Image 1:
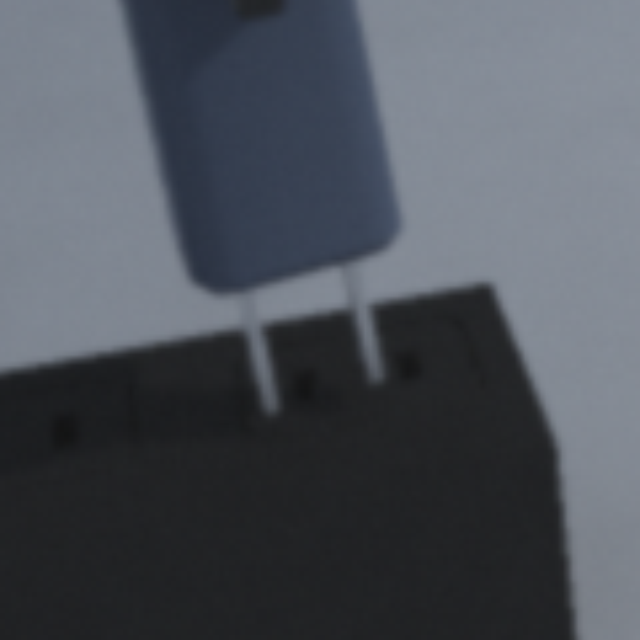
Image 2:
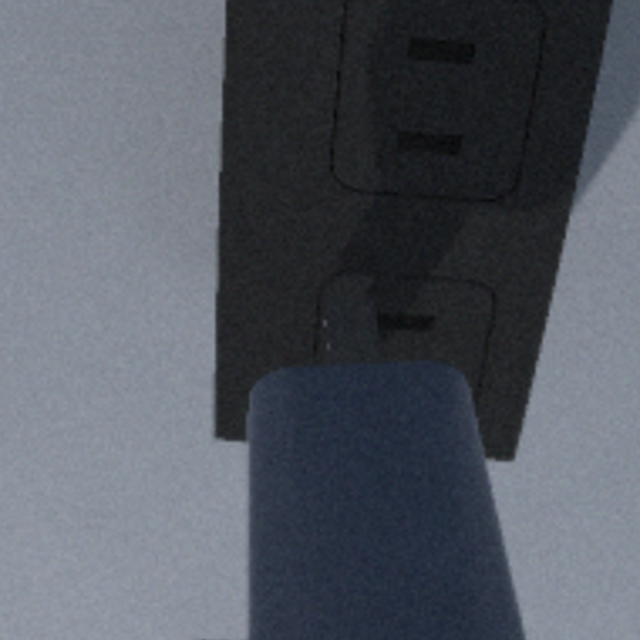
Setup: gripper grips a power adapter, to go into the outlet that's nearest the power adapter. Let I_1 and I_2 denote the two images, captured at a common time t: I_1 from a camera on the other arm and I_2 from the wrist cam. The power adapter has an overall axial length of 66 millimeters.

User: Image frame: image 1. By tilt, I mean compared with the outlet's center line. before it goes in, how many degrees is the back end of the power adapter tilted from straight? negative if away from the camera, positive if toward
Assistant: -4.9°
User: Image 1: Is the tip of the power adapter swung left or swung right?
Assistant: It's swung right.
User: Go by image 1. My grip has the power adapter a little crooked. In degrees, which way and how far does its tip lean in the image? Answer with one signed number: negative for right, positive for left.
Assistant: -4.4°
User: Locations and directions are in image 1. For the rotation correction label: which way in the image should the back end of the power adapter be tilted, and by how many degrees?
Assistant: Right, 4.4°
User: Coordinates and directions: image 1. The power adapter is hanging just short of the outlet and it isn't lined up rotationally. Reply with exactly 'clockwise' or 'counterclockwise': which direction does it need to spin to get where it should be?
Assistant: clockwise
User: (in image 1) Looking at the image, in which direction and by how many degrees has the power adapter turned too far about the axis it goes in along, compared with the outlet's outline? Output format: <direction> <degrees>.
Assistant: counterclockwise 5.2
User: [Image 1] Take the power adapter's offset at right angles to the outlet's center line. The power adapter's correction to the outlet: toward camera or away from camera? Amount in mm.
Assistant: Away from camera, 7 mm.
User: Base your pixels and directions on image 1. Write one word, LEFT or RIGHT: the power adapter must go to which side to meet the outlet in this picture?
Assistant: RIGHT
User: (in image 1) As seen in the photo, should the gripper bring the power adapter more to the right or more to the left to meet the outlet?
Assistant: It should bring it more to the right.
